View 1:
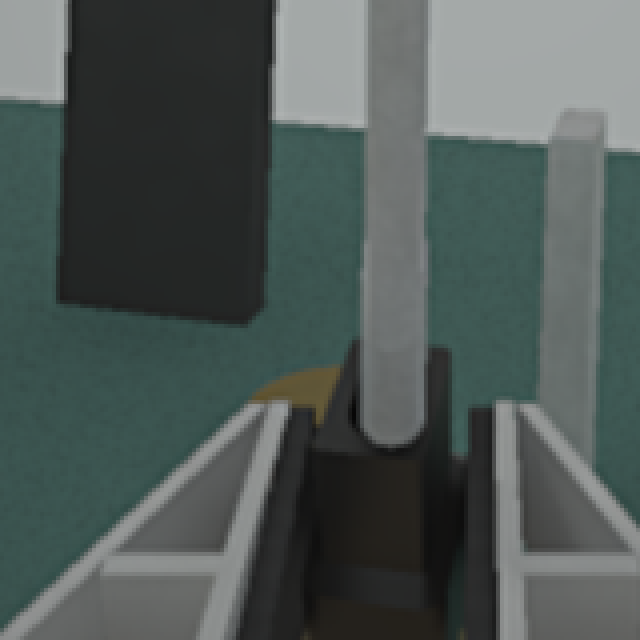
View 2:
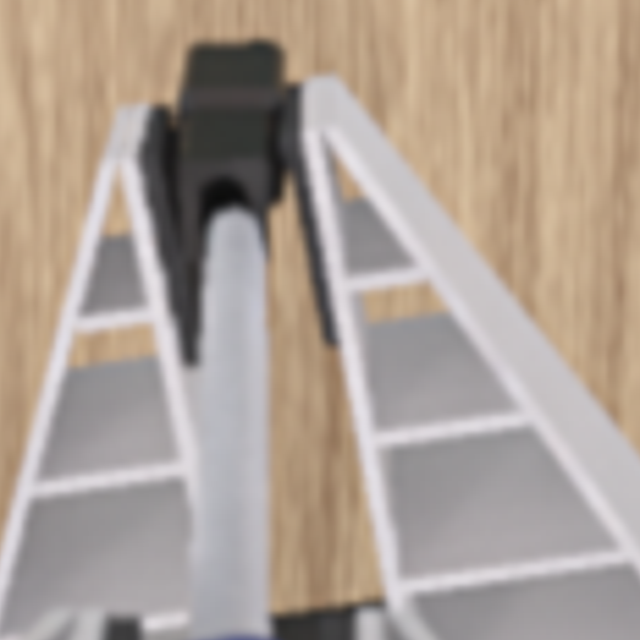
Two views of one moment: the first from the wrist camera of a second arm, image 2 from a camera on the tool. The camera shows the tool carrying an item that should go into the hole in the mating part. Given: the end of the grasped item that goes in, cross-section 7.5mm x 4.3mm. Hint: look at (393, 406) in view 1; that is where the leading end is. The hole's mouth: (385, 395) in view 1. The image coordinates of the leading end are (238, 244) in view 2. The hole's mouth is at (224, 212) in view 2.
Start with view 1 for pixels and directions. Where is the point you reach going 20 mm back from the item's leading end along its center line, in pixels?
(397, 159)
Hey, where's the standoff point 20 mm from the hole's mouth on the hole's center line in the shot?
(376, 159)
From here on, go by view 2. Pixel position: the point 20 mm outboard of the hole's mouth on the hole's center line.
(209, 345)
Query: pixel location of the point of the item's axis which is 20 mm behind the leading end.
(235, 379)
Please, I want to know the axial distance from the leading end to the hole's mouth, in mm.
1.5
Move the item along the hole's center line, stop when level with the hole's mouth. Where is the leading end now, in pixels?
(238, 235)
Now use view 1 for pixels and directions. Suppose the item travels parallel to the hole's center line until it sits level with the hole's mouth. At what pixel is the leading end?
(394, 423)
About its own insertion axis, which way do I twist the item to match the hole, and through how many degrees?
Clockwise, through 10 degrees.
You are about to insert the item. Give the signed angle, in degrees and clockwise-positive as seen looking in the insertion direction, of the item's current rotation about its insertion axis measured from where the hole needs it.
-10°
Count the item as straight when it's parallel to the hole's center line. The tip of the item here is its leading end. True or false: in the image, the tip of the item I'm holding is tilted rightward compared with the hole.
False
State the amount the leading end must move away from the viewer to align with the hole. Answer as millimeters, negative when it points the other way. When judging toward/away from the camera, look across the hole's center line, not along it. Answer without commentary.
2.8
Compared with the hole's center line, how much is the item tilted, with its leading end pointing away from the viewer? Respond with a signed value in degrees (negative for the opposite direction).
0
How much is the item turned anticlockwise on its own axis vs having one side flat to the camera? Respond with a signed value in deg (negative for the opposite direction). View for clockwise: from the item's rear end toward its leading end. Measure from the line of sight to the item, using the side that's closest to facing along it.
-2
